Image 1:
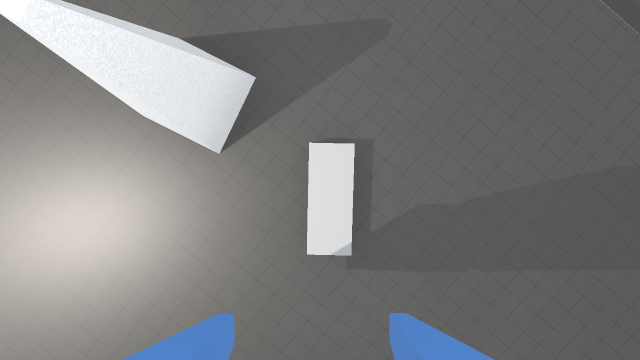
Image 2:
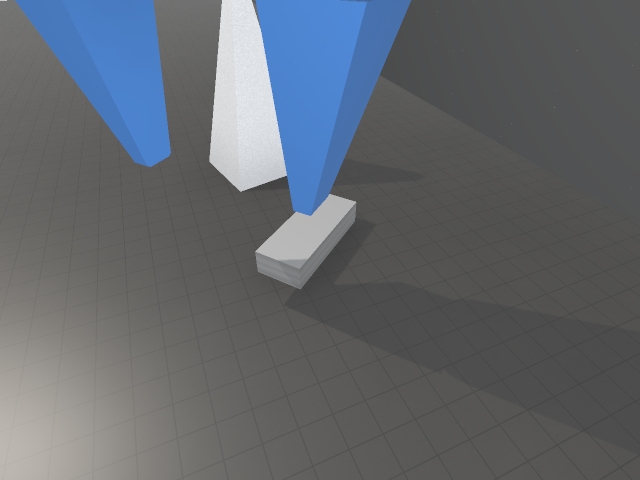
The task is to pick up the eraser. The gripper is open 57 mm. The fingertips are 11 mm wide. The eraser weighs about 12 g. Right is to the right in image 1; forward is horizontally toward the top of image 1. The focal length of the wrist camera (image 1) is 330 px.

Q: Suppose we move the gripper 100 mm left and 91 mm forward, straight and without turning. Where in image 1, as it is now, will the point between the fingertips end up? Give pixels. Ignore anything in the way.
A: (26, 75)

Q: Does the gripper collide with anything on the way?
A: Yes.
